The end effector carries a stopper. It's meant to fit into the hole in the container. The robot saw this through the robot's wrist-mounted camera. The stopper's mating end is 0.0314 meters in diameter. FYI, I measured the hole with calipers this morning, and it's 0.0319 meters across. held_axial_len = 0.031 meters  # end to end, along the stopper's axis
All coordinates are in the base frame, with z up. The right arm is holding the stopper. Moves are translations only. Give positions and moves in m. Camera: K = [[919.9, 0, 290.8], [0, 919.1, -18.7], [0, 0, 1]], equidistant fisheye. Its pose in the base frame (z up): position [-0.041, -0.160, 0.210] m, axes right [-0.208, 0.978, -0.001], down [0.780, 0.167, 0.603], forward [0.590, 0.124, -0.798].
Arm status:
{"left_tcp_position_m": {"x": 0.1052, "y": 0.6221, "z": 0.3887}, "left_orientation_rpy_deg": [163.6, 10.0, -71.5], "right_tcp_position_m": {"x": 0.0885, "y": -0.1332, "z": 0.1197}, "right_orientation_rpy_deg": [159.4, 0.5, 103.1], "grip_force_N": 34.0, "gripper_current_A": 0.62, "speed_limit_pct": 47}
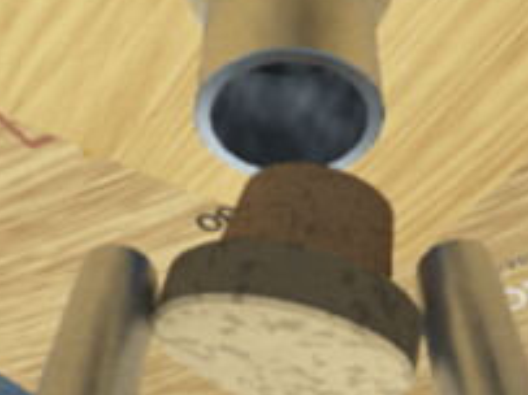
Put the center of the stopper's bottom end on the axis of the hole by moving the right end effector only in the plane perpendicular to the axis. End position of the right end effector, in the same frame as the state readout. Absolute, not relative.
{"x": 0.0914, "y": -0.1380, "z": 0.1197}
